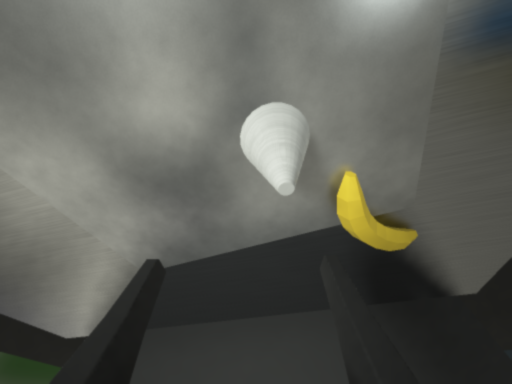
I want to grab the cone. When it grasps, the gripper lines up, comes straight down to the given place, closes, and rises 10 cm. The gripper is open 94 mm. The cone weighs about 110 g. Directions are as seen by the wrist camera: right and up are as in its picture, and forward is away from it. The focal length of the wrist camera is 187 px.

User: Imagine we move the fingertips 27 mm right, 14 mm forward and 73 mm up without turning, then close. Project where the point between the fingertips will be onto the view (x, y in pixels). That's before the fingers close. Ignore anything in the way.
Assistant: [284, 145]

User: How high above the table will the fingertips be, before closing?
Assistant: 63 mm

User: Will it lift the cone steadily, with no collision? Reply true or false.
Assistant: false

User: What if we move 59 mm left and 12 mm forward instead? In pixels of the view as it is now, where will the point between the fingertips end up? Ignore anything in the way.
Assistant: [152, 256]

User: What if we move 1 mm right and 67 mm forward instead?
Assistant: [248, 236]
